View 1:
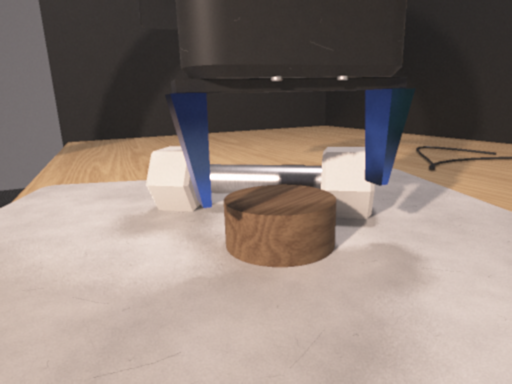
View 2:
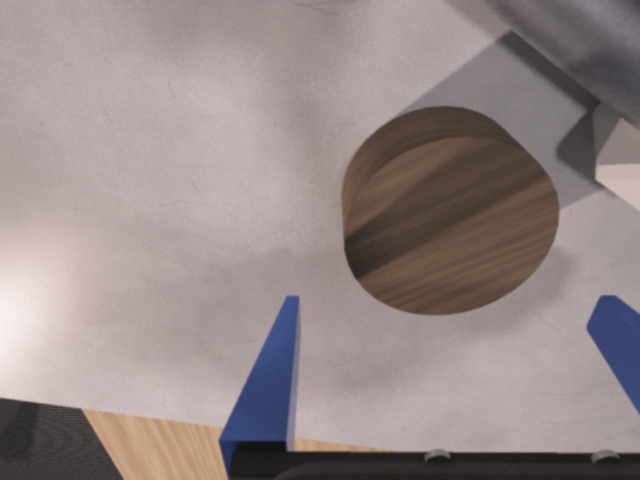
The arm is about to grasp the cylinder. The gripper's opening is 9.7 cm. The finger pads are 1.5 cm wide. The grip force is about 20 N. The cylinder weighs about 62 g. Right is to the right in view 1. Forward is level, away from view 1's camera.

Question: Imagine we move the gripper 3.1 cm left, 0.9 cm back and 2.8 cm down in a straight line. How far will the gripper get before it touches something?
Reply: About 2.5 cm
